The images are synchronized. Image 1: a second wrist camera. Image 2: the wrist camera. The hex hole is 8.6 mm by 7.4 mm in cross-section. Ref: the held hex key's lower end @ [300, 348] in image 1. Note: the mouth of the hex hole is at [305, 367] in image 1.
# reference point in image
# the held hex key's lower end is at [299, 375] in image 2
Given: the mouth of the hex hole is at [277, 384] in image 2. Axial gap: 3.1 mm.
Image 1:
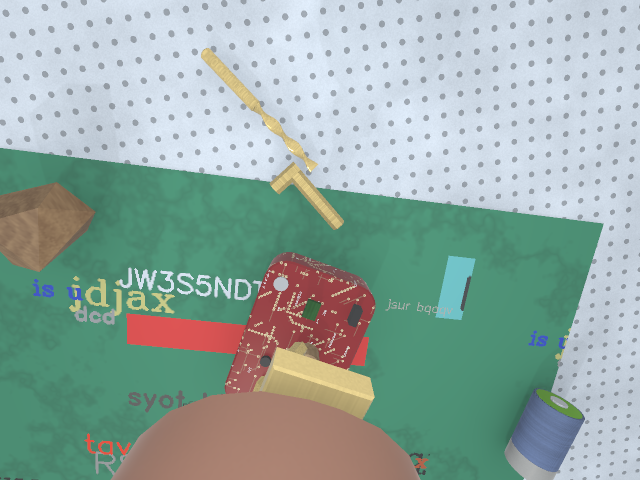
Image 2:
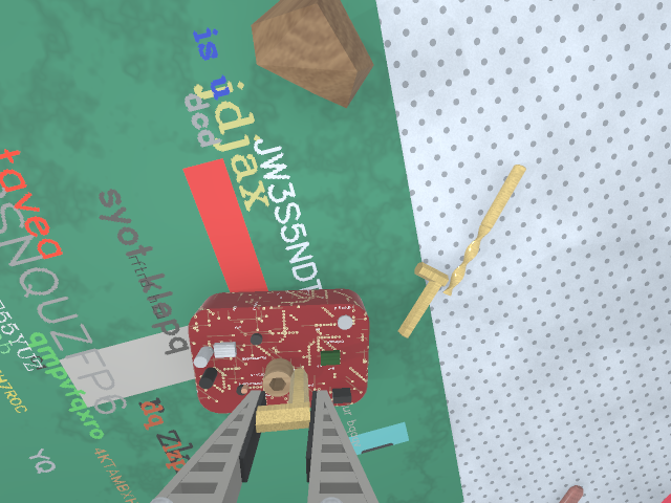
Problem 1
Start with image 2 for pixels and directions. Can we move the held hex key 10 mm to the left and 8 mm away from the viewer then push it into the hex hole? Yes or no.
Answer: No. Tilt the held hex key's rear end 19° away from the viewer, pivoting on its leading end. Then make that move, and guide it straight in.
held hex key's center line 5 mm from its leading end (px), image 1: [296, 352]
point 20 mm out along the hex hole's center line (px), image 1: [304, 395]
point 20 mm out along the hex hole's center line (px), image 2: [272, 416]
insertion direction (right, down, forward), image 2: [-0.08, -0.27, 0.96]
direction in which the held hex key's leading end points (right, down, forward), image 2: [-0.11, 0.07, 0.99]
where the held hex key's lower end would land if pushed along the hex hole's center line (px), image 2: [299, 371]
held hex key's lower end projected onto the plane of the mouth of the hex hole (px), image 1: [300, 344]
